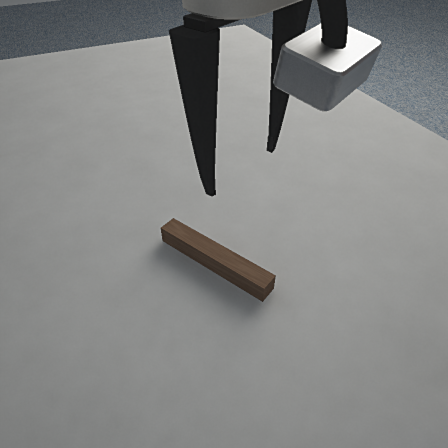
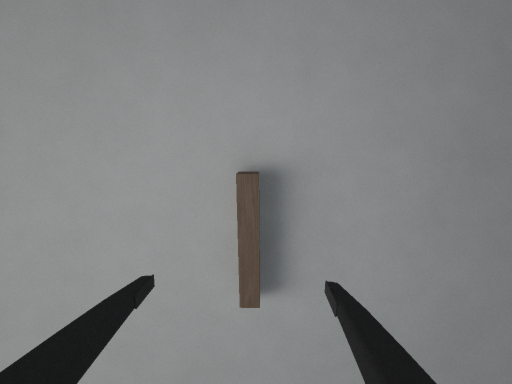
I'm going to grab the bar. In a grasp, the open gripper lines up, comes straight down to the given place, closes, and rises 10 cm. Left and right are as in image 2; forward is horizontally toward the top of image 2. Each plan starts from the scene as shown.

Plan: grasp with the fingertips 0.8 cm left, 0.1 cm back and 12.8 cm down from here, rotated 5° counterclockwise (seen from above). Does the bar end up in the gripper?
Yes

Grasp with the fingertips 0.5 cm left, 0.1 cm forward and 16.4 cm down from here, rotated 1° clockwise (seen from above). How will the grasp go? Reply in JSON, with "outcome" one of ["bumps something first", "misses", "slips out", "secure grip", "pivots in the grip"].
{"outcome": "bumps something first"}

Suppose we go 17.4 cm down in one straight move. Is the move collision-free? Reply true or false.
false

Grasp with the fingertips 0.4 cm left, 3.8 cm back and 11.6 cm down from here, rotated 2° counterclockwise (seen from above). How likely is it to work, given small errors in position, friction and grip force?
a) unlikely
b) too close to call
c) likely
a

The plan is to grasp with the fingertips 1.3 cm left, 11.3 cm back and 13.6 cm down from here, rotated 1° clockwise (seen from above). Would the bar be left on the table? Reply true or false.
true

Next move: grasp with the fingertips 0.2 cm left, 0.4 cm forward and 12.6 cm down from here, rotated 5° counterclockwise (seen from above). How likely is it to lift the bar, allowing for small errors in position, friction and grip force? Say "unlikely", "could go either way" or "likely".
could go either way
